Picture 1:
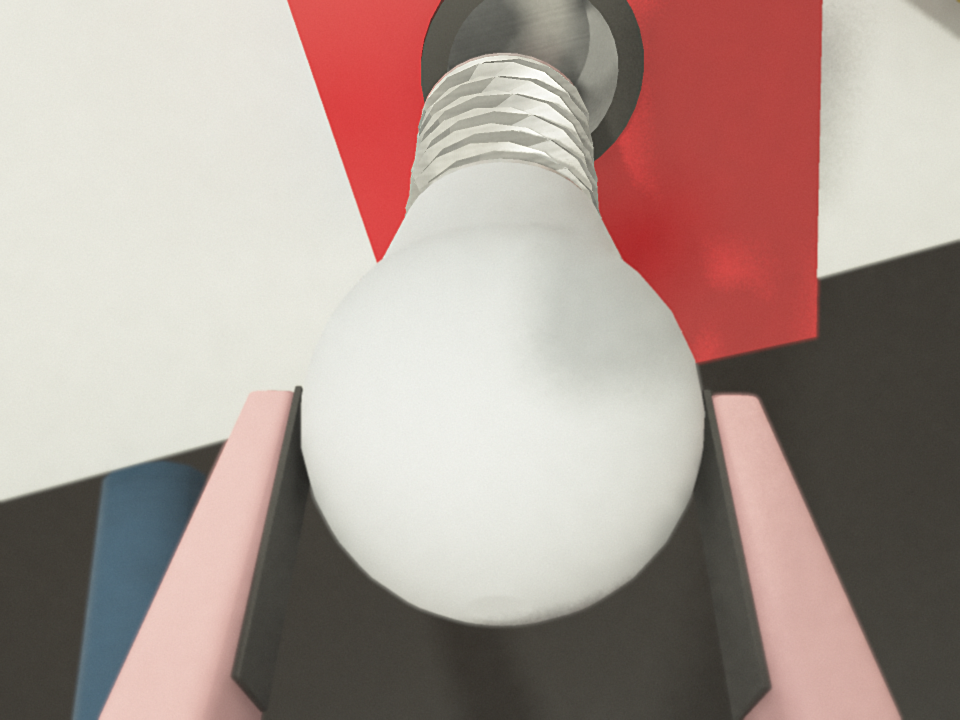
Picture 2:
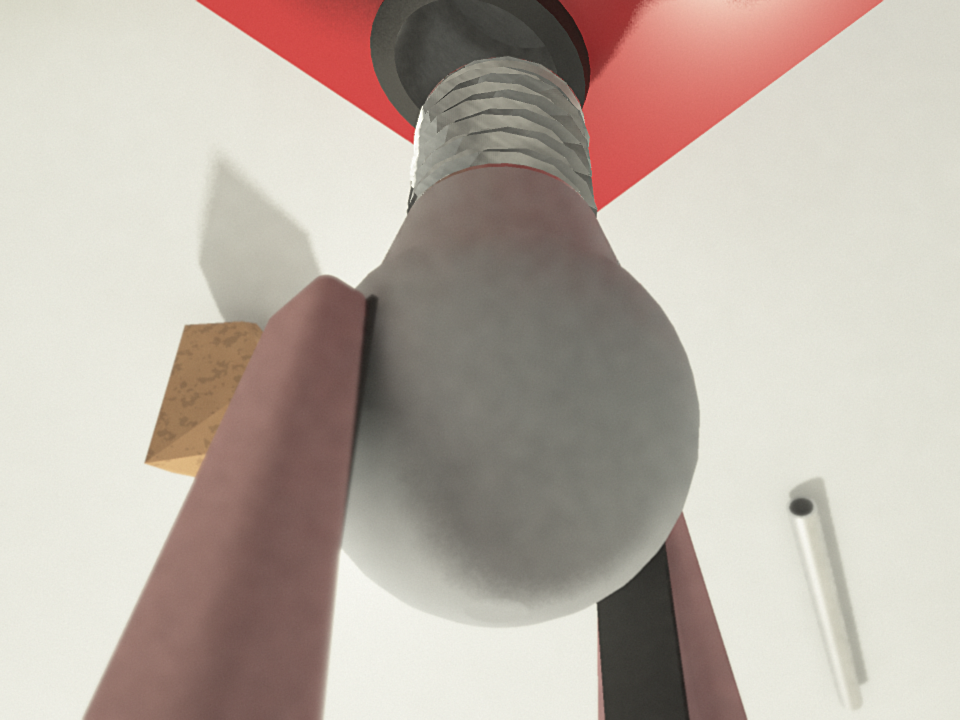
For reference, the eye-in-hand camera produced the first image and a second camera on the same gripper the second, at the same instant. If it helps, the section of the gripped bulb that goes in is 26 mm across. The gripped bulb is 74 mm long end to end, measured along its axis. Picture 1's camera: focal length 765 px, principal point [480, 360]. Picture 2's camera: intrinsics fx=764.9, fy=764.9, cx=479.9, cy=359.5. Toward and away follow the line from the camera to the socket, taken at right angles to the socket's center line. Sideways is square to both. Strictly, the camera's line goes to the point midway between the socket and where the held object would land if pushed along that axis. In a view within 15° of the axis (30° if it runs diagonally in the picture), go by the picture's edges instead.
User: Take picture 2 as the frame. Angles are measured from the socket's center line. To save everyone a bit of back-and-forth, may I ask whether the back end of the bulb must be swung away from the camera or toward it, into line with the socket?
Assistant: Away
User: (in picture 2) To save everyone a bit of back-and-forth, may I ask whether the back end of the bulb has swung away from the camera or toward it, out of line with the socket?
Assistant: Toward
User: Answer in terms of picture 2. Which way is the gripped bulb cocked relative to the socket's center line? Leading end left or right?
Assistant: left
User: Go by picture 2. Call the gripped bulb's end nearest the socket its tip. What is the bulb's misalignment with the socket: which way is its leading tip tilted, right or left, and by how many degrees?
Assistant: Left, 12 degrees
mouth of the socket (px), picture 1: [532, 76]
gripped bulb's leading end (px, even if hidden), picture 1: [503, 128]
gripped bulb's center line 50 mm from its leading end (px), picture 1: [501, 395]
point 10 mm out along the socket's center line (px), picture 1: [540, 93]
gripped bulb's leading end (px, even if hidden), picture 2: [501, 132]
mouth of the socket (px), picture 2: [475, 77]
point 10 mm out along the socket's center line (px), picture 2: [456, 120]
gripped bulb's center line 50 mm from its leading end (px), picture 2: [498, 398]
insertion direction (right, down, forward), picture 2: [0.29, -0.83, 0.48]
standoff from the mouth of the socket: 10.3 mm
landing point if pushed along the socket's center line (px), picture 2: [519, 87]
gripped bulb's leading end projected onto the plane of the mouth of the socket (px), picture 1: [498, 109]
